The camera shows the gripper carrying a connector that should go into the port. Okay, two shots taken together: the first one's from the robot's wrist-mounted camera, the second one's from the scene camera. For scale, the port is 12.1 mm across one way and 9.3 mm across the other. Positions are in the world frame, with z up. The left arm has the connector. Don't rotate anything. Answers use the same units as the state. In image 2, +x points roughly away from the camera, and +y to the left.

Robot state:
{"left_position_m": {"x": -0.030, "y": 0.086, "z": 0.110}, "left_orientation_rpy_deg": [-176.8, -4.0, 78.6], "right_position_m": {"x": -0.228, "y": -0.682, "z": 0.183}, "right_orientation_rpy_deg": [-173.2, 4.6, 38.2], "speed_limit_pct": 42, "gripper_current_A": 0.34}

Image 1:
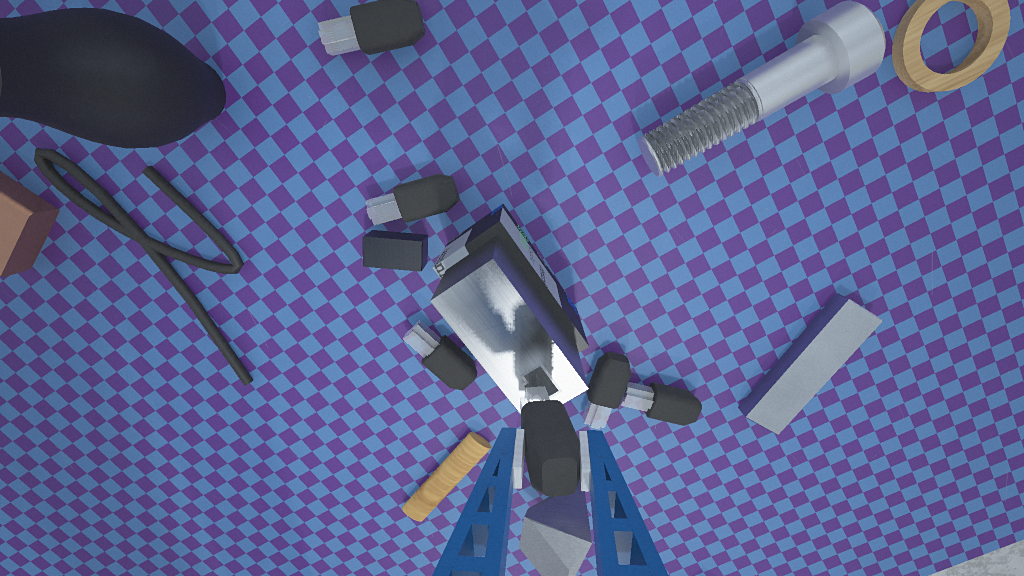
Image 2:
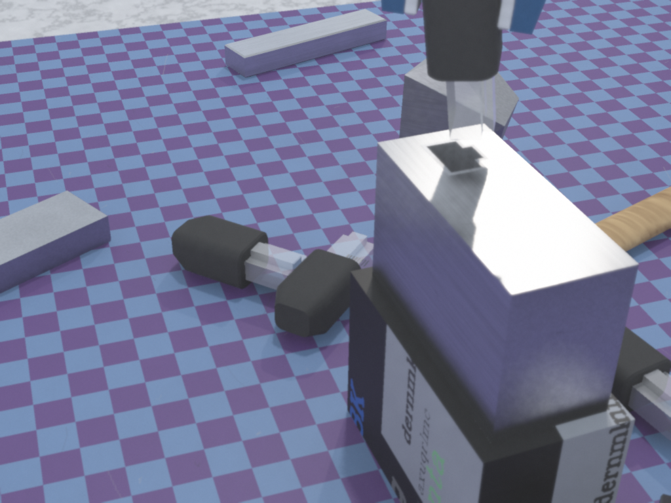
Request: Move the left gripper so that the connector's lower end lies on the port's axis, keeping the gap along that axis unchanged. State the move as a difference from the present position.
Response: {"x": -0.004, "y": 0.003, "z": 0.000}
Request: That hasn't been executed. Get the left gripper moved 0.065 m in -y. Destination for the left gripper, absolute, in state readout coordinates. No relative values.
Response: {"x": -0.030, "y": 0.021, "z": 0.110}
